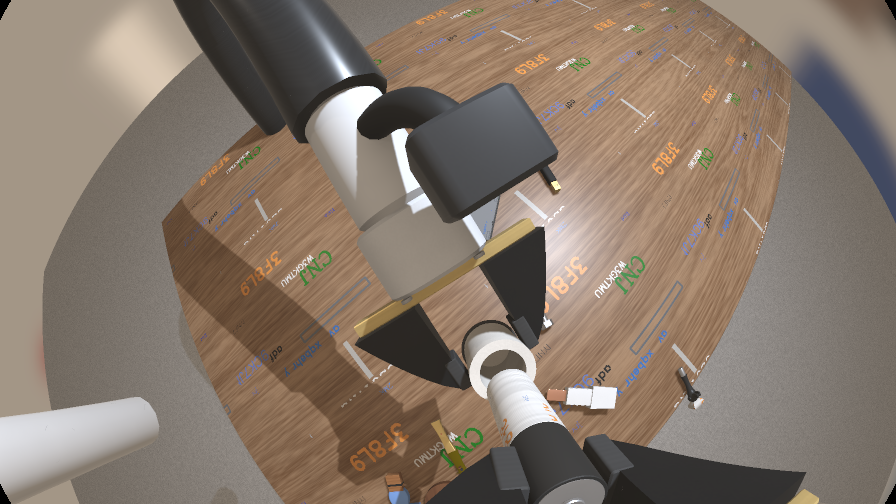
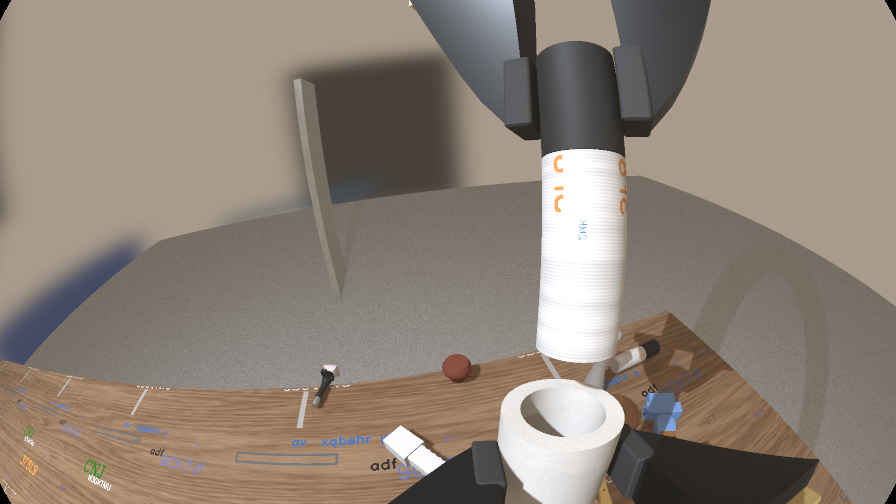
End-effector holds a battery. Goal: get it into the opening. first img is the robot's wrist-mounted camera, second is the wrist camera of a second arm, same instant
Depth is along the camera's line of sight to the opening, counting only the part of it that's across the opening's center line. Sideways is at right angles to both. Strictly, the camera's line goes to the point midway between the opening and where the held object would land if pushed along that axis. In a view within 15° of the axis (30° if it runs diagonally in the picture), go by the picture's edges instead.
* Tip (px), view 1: (509, 389)
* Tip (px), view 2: (575, 348)
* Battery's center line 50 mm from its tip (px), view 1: (550, 468)

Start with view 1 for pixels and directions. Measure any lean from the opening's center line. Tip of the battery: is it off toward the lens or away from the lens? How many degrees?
Toward the lens, 4°
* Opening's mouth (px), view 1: (503, 372)
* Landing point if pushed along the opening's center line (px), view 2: (566, 404)
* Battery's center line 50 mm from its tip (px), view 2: (580, 119)
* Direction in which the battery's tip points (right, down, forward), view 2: [-0.01, 1.00, 0.07]
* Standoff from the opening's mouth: 15 mm

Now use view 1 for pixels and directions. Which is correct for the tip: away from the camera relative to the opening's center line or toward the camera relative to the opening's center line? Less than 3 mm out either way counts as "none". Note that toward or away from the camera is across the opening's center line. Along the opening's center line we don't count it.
none

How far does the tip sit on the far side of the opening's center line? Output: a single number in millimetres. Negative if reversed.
2
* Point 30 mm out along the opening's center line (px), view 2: (581, 285)
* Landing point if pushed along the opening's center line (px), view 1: (503, 376)
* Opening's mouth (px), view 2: (563, 409)
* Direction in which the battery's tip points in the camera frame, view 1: [-0.03, -0.01, 1.00]
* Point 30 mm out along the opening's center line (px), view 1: (518, 399)
